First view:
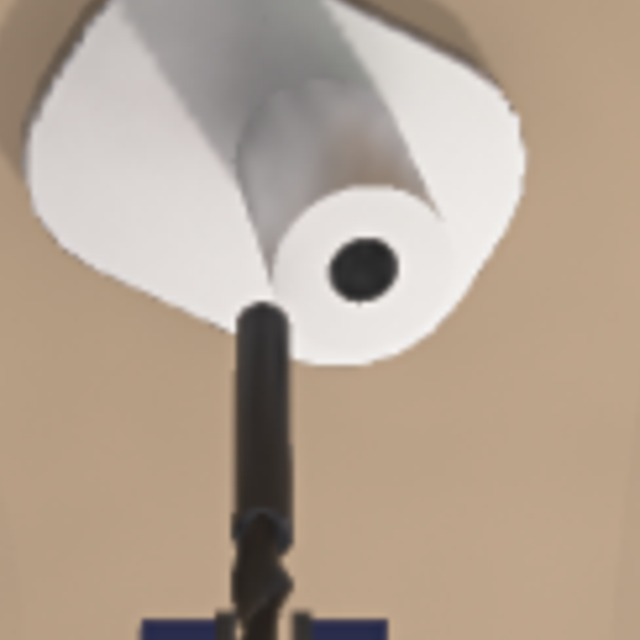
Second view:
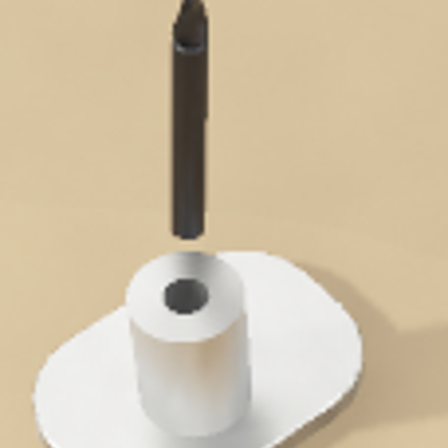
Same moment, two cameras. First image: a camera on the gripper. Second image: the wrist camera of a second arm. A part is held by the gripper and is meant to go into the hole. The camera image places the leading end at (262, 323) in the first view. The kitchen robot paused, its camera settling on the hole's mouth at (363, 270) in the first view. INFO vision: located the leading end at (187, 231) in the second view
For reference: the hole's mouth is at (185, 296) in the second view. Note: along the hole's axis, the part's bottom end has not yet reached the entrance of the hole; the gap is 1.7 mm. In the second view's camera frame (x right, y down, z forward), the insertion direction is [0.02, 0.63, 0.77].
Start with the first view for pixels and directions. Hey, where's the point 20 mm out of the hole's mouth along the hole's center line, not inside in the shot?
(427, 433)

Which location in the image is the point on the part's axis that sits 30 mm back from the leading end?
(262, 590)

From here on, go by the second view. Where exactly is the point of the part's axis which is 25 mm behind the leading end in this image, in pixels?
(190, 39)

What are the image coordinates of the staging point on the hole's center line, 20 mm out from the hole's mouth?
(172, 167)

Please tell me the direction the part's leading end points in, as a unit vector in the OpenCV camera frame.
[-0.05, 0.74, 0.67]

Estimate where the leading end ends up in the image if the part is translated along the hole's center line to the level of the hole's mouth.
(188, 241)

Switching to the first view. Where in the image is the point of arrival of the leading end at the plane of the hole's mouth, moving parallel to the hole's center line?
(258, 310)

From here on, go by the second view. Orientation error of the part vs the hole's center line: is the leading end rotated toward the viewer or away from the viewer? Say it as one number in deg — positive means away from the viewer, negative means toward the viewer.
-8.3

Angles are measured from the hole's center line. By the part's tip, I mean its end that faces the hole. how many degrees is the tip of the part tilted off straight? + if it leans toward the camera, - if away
+8.3°

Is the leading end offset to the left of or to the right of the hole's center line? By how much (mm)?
Right, 0.9 mm

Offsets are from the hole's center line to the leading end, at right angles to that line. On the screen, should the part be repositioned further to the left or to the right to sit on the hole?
It should be repositioned further to the left.

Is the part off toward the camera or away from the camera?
away from the camera

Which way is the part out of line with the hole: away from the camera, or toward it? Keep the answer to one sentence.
It is out of line away from the camera.

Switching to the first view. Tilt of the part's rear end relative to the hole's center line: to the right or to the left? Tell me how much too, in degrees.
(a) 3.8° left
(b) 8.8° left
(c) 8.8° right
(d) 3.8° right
b

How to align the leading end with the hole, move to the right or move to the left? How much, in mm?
Right, 7.7 mm

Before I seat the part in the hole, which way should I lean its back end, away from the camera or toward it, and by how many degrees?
Away from the camera, by 4.0 degrees.

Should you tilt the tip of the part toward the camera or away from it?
toward
